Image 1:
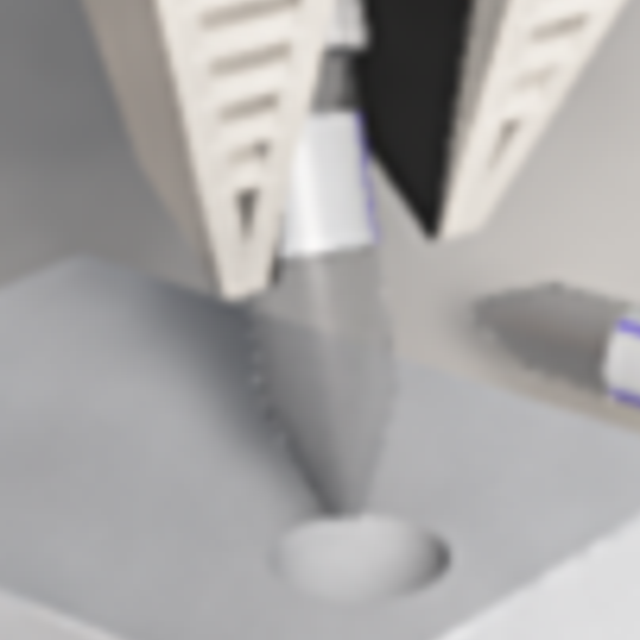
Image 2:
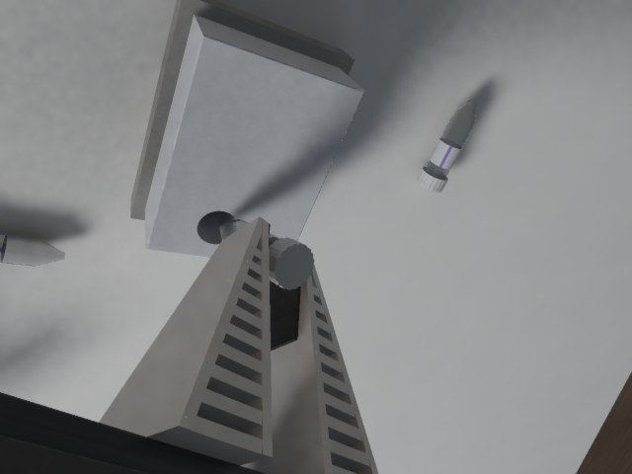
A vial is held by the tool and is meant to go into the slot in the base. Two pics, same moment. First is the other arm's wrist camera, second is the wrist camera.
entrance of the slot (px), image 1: [359, 557]
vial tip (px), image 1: [347, 517]
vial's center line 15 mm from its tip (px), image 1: [317, 310]
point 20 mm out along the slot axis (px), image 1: [353, 302]
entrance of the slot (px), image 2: [217, 228]
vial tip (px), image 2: [223, 227]
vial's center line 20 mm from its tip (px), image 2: [256, 245]
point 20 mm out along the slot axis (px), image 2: [226, 267]
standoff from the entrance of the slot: 2.3 mm
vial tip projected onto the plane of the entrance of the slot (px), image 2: [222, 223]
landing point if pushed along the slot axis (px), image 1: [348, 545]
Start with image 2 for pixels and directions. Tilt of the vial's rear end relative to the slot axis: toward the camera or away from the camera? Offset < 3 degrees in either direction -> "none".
toward
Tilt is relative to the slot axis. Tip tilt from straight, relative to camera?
13° away from the camera.
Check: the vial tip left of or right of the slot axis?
right
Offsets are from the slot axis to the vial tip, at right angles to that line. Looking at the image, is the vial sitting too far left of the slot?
No
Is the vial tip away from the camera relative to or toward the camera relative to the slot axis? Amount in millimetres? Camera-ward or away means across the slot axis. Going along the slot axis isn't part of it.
1.2 mm toward
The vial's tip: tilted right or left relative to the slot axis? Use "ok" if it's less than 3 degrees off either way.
left
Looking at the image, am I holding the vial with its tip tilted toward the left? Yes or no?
Yes
